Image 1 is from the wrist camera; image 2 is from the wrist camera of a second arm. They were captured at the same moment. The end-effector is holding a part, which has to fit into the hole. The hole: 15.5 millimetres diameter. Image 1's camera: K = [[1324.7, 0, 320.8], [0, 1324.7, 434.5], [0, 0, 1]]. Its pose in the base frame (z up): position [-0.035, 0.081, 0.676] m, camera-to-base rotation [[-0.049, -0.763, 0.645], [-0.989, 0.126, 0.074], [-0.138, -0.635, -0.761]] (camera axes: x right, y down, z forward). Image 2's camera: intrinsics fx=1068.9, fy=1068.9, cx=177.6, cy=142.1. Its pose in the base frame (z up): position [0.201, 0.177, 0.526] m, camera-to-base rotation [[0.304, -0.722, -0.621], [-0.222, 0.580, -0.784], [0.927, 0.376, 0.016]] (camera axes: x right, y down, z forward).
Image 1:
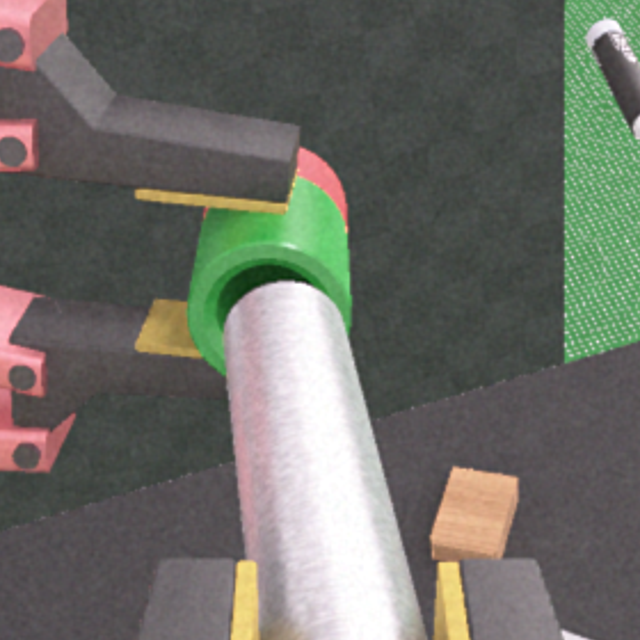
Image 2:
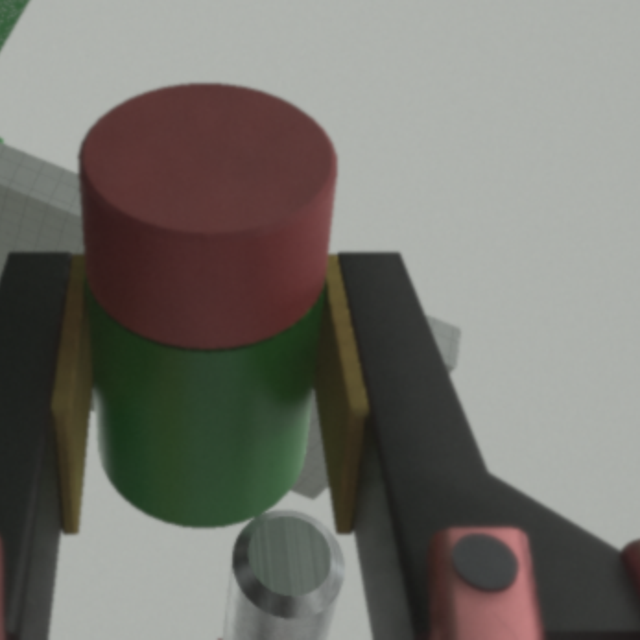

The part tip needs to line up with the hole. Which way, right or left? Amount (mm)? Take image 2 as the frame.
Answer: Left, 11.6 mm
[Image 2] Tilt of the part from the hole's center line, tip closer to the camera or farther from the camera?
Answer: Closer
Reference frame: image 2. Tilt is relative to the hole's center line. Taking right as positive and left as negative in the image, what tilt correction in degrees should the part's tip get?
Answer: -2°
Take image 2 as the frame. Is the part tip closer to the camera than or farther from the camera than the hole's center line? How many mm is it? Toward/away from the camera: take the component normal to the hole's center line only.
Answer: Farther, 3.1 mm
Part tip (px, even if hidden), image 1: x=282, y=329
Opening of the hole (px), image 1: x=268, y=318
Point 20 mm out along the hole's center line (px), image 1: x=264, y=387
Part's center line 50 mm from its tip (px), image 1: x=330, y=591
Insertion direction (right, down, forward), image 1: [0.00, -0.53, 0.85]
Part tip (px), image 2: x=289, y=555
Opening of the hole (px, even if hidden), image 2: x=201, y=438
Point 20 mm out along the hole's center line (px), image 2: x=199, y=540
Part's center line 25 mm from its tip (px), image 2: x=274, y=635
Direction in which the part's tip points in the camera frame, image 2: [0.02, -0.73, -0.68]
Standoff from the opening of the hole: 26.1 mm
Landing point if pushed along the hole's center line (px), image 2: x=303, y=426
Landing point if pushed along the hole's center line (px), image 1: x=286, y=243
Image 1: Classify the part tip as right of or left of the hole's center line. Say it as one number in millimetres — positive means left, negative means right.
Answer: -1.9
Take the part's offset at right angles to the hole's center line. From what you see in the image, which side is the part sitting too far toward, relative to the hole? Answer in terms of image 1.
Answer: The right
